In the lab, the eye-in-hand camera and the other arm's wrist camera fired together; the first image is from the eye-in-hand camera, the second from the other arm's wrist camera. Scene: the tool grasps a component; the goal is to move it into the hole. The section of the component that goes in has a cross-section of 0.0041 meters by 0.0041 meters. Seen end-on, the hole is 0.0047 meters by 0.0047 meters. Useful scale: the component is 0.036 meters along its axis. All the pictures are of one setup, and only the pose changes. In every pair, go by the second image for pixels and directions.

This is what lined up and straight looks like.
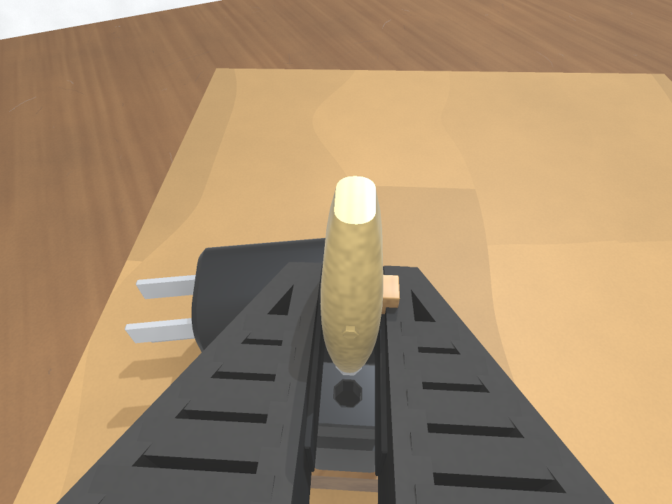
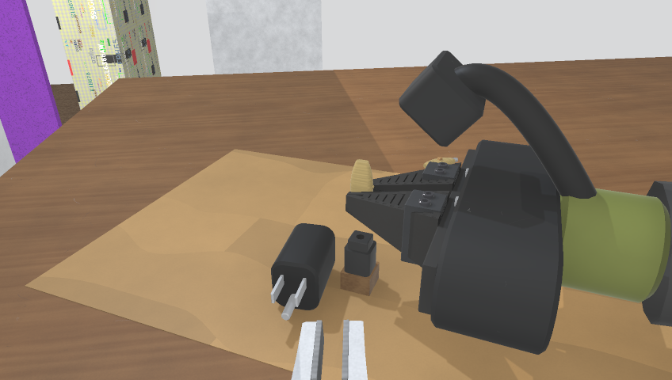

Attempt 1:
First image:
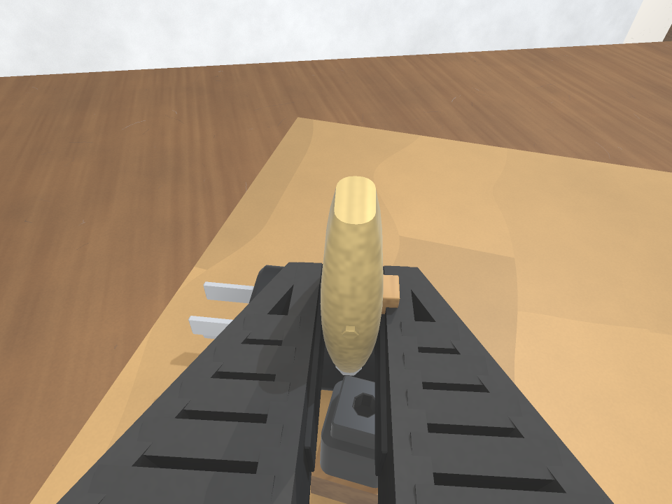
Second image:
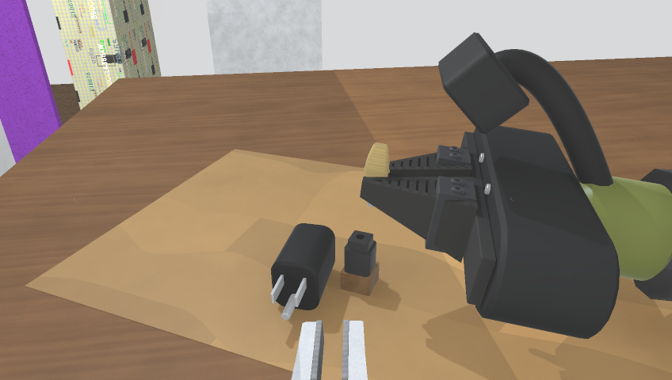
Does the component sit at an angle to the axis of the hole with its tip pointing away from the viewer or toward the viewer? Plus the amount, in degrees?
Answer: away, 3 degrees
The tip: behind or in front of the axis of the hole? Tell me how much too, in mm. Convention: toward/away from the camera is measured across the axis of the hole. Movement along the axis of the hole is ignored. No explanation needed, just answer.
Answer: in front, 5.4 mm
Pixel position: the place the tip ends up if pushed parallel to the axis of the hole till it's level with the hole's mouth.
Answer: (369, 242)
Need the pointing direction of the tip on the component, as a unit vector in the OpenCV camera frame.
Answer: [-0.09, 0.86, 0.51]

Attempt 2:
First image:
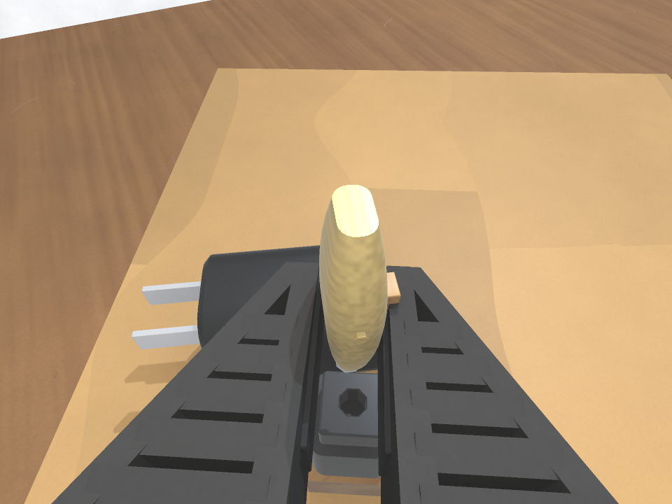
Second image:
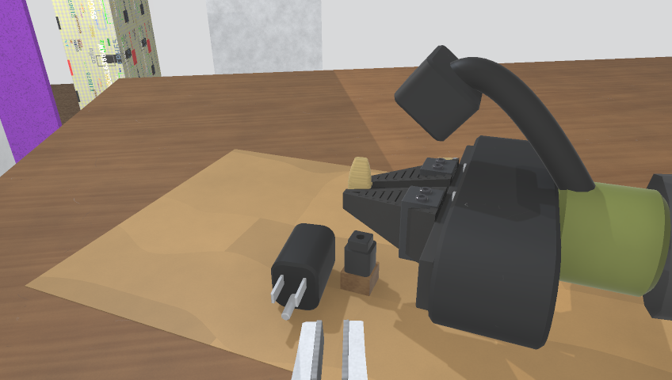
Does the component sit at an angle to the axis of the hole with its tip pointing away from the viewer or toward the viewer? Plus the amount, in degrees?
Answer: away, 1 degree
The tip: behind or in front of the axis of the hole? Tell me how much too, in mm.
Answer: in front, 0.5 mm
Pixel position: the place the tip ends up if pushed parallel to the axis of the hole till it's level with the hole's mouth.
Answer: (357, 237)
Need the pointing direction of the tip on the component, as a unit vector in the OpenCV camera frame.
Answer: [-0.03, 0.89, 0.46]
